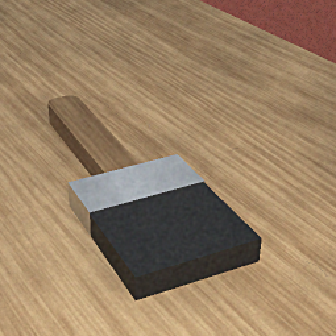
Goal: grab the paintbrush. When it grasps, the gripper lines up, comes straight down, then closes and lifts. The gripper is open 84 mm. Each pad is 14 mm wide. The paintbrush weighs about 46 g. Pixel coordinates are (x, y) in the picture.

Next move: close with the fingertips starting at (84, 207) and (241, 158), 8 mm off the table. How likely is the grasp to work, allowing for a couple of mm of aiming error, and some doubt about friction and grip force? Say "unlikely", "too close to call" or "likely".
too close to call
